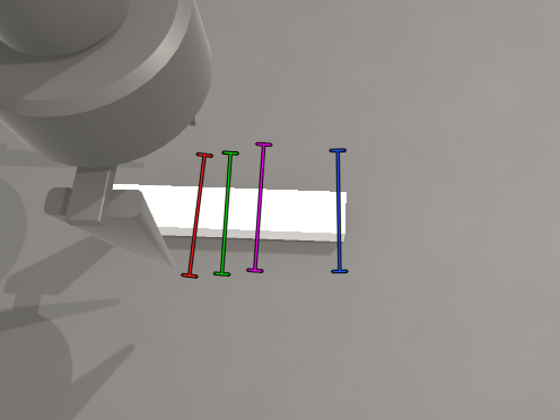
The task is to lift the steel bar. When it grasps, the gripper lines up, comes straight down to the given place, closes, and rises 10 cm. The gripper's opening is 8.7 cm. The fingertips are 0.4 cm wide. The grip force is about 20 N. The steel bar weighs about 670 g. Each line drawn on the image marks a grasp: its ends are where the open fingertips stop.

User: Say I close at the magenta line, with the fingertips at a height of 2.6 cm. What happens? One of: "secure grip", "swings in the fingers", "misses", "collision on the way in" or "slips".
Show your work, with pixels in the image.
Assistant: Open fingertips: (254, 270) and (263, 144)
Way in: clear.
Between the pads: nothing. They close 0.7 cm short of it.
Answer: misses
